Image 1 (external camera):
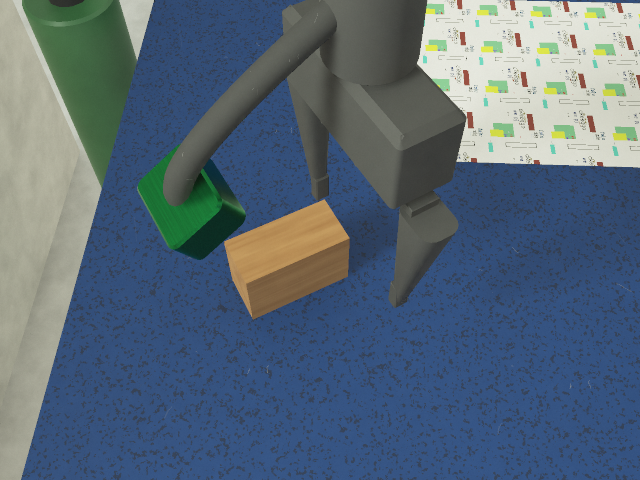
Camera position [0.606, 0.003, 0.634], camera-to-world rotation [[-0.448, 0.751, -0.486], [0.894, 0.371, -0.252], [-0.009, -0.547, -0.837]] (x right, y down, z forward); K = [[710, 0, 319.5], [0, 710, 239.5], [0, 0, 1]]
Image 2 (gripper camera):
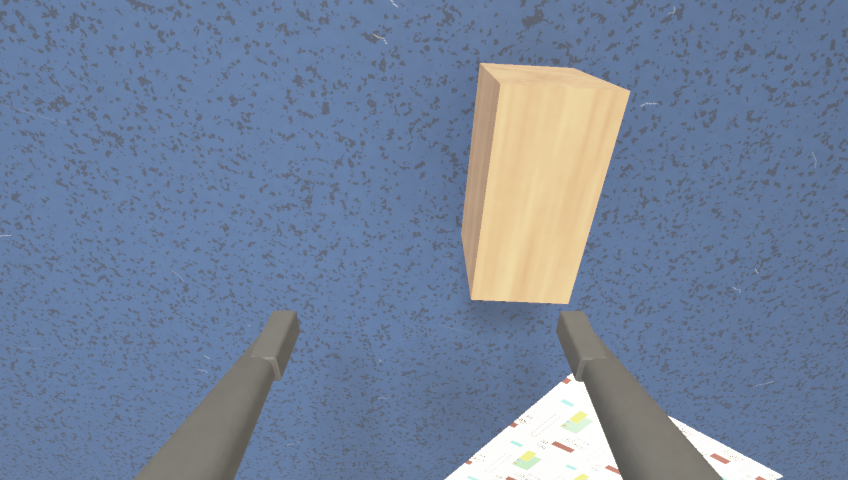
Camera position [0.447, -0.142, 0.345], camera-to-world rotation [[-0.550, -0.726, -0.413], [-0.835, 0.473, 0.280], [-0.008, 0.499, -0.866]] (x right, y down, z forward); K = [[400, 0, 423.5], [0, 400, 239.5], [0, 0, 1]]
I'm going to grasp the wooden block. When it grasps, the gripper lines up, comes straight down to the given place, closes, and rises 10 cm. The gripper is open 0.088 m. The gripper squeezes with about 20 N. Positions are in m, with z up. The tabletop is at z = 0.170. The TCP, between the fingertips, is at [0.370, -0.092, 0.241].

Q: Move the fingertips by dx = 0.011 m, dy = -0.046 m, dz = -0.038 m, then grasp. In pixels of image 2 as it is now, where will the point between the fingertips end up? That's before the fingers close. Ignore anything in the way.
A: [513, 185]

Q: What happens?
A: It's held firmly, and lifts cleanly.
